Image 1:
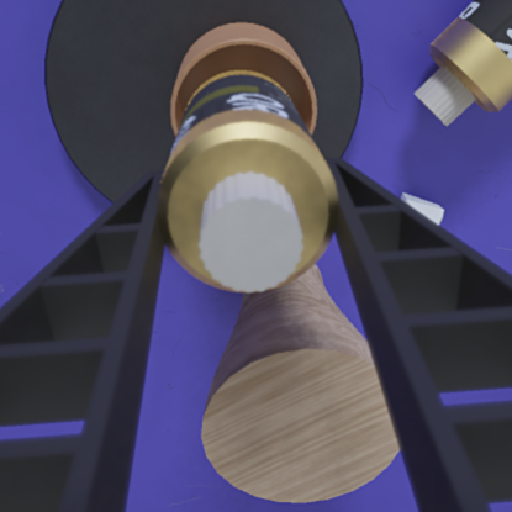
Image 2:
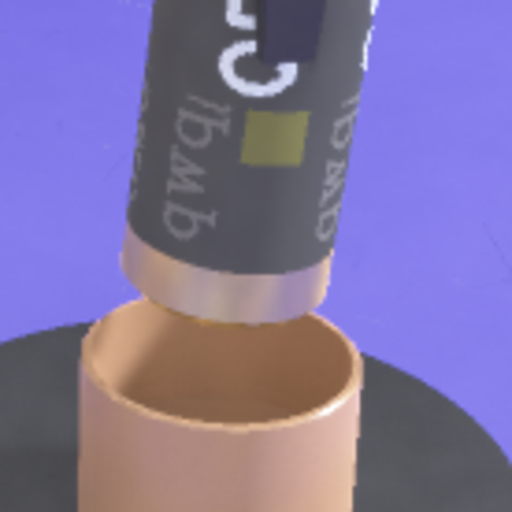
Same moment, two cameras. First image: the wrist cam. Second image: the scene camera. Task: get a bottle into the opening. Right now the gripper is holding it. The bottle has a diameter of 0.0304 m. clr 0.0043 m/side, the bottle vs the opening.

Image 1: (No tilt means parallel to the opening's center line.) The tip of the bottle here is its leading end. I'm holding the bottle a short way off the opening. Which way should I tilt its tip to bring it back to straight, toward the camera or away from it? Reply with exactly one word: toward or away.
toward
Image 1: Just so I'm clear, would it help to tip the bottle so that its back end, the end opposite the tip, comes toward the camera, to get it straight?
No
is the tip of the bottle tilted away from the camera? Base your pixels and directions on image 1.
yes
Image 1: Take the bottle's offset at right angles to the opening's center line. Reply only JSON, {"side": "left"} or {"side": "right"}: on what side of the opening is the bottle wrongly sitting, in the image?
{"side": "left"}
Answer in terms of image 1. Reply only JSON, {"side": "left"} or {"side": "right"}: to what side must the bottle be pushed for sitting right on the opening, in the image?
{"side": "right"}
